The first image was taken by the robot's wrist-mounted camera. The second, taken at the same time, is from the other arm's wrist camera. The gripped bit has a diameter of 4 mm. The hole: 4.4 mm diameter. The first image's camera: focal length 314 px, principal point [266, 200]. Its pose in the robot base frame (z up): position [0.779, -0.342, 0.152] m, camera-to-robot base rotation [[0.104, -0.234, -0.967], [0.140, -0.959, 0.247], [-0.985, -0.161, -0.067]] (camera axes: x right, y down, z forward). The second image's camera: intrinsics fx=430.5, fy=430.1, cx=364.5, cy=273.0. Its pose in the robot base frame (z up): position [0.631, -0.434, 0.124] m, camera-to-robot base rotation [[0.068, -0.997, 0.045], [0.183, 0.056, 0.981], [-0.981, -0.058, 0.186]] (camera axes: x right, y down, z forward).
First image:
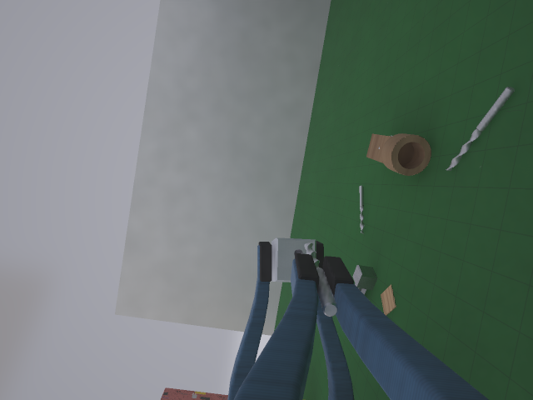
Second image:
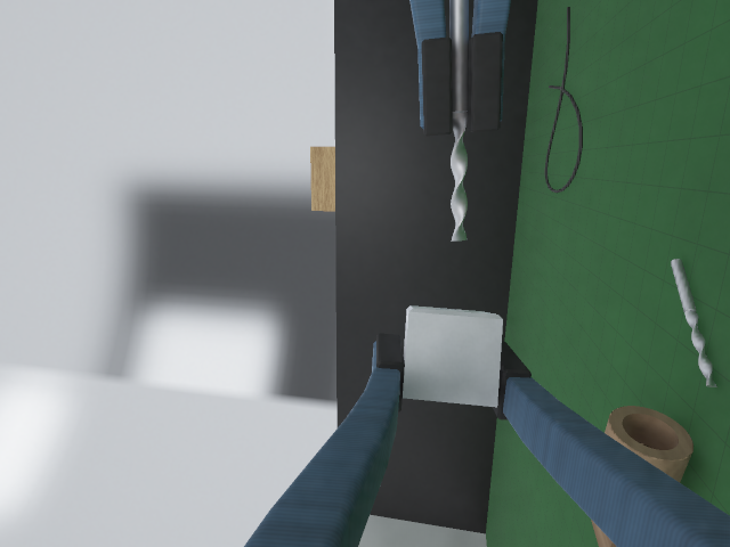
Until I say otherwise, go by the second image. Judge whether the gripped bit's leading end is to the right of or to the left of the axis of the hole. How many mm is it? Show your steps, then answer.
Leading end at [459, 239], hole at [453, 309]
Gap along the axis ≈ 17.4 mm
Pushed straight in, it lands at [454, 309]
Its miss has a component of 1.2 px to the right
Scale that way ≈ 4.17 px/mm
Offset = 1.2 / 4.17 = 0.3 mm
Answer: Right, 0.3 mm
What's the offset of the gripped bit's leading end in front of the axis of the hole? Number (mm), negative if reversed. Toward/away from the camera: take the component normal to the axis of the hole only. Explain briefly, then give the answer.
The second image: leading end at [459, 239], hole at [453, 309]
The first image: leading end at [308, 244], hole at [298, 253]
Let g be the gap along the axis, d the offset away from the second image's camera, and s the offset to the right in the second image
s ≈ 0.3 mm
In the second image it looks 17.4 mm out along the axis: 1.0 g + 0.02 d = 17.4
In the first image it looks -2.3 mm across the axis (down is positive): -0.89 d + 0.45 s = -2.3
Solving: g = 17.3 mm, d = 2.7 mm
Answer: -2.7
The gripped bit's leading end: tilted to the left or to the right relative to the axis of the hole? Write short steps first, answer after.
Leading end at [459, 239]
30 mm back along its center line: [459, 112]
If it were straight, that would be at [467, 122]
The difference has a component of 8.4 px to the left
At about 4.28 px/mm, that's 8.4 / 4.28 = 2.0 mm
Its rear end leans asin(2.0 / 30) = 4° that way, so its leading end points to the right
Answer: Right
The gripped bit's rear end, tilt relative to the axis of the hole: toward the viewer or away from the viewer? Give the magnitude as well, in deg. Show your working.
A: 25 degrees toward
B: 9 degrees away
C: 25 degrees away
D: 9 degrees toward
If it were straight, the gripped bit would be seen about 98° from end-on
It's seen about 73° from end-on
Its rear end leans 98 - 73 = 25° toward the viewer, so its leading end points away from the viewer
Answer: A
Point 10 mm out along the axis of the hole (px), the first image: [303, 252]
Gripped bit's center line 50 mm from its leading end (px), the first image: [328, 302]
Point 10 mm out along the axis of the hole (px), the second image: [456, 268]
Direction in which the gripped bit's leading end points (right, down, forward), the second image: [0.08, 0.93, 0.35]
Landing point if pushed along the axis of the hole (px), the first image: [300, 248]
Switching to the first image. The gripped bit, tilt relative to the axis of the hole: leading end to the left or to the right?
Right
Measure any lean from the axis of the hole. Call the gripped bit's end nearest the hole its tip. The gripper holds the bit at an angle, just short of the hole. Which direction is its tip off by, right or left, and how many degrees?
Right, 8 degrees
